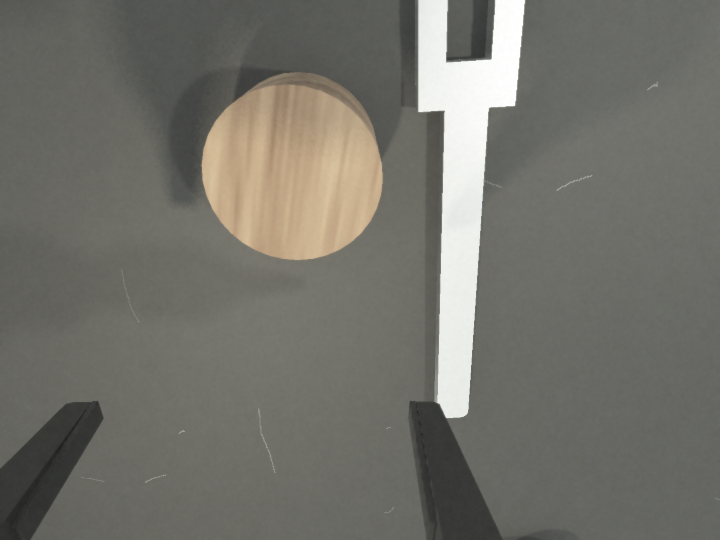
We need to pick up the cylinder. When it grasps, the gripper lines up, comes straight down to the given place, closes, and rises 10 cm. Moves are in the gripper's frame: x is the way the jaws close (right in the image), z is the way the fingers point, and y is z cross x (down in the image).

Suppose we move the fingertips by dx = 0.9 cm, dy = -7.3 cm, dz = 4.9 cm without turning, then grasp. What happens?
It slips out as the fingers close.

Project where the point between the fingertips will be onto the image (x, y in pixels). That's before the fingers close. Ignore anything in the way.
[297, 94]

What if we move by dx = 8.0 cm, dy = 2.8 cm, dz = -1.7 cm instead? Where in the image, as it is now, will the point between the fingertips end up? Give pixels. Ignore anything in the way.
[551, 530]

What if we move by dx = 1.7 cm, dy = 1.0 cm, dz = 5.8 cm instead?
[327, 317]

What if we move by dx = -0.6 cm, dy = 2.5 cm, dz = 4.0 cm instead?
[264, 378]

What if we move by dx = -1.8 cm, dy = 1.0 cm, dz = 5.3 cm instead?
[235, 324]

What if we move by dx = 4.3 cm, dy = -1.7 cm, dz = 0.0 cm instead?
[421, 360]

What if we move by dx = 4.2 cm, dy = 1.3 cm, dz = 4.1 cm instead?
[395, 352]

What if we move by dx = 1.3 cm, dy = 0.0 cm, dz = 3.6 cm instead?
[312, 329]
